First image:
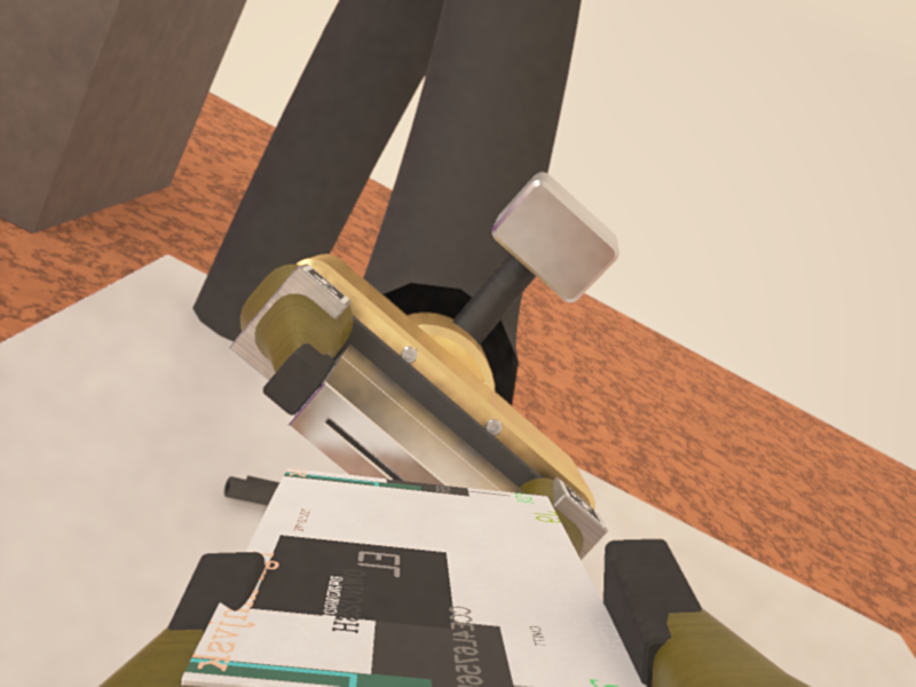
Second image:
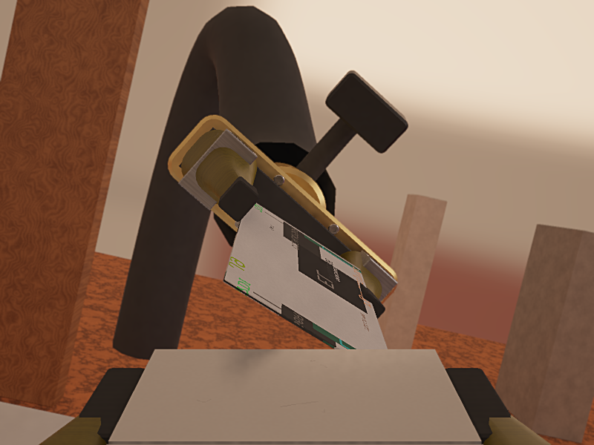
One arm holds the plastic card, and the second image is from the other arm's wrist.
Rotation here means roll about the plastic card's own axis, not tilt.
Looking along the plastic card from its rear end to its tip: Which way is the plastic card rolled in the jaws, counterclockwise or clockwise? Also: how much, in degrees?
clockwise, 9 deg
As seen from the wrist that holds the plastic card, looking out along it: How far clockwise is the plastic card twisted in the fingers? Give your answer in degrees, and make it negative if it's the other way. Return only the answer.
9
